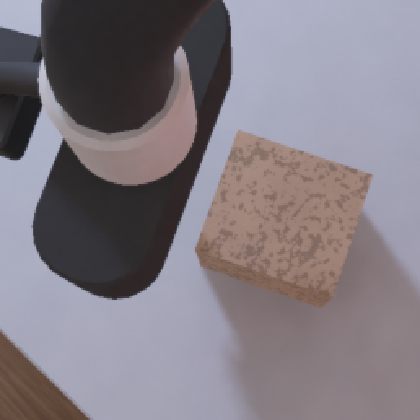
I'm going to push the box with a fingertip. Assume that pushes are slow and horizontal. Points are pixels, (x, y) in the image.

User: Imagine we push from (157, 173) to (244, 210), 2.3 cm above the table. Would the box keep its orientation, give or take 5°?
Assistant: Yes.

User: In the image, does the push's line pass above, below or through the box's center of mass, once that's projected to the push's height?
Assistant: Through it
